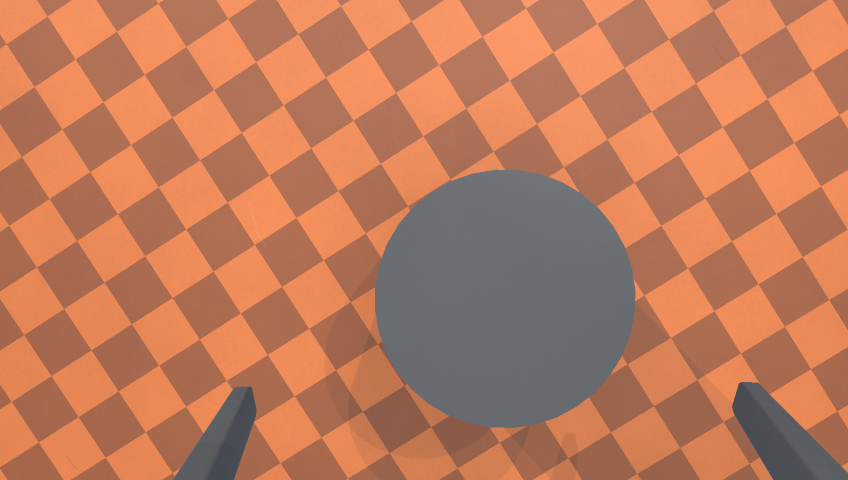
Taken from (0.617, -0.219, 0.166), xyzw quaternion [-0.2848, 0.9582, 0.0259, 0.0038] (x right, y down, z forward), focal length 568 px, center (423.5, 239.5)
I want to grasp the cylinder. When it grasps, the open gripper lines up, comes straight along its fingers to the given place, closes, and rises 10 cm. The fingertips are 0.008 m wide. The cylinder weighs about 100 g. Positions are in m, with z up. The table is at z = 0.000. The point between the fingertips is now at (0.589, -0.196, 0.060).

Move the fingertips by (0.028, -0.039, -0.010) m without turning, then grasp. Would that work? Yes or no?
No
